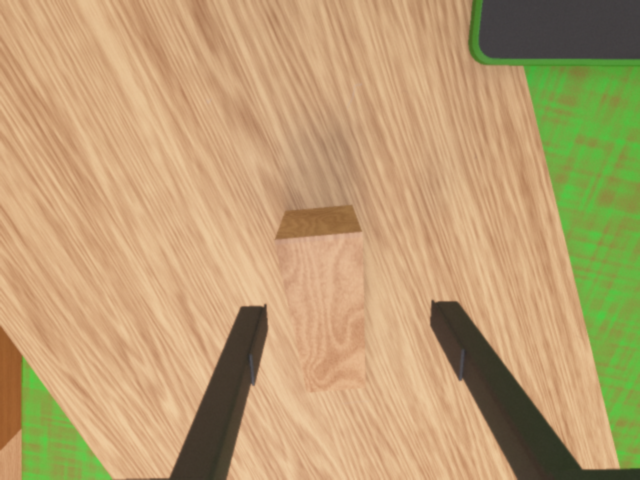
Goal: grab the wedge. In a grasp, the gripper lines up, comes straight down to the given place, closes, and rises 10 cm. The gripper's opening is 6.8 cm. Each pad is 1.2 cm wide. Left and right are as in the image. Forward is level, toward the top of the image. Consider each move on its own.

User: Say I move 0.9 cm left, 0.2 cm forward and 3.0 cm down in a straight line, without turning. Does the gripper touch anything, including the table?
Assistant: No.

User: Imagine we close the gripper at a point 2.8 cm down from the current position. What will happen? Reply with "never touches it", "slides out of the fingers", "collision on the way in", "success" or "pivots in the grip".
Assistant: success

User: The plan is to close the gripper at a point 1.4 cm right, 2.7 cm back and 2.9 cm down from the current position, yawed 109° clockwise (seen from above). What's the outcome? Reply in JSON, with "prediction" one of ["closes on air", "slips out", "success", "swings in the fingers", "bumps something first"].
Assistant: {"prediction": "slips out"}

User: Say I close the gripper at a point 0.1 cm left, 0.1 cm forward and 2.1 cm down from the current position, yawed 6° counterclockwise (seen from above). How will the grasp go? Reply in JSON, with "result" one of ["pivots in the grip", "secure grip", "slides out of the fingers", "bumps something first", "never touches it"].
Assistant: {"result": "secure grip"}

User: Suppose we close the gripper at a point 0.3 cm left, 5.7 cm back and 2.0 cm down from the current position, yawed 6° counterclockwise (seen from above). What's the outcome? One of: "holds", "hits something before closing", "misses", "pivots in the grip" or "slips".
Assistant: misses

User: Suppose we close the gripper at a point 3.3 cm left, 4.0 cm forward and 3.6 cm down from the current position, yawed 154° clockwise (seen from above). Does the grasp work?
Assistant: No.

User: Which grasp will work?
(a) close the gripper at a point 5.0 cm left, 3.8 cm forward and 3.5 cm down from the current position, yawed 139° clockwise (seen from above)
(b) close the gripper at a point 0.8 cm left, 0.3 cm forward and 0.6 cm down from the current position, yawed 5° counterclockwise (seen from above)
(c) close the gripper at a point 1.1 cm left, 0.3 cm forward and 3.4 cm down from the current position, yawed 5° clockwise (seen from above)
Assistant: (c)

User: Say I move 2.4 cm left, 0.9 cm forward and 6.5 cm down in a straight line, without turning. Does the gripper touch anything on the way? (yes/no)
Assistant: yes

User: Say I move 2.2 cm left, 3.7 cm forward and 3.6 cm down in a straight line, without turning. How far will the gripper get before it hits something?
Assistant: All the way

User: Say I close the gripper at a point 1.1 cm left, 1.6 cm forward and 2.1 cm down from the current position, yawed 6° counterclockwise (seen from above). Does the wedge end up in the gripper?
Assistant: Yes.

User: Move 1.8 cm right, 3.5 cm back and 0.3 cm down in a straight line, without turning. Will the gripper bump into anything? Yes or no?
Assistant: No

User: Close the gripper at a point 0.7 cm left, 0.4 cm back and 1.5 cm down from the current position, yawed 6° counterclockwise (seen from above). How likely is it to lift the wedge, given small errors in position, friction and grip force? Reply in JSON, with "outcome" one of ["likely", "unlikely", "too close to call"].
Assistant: {"outcome": "likely"}
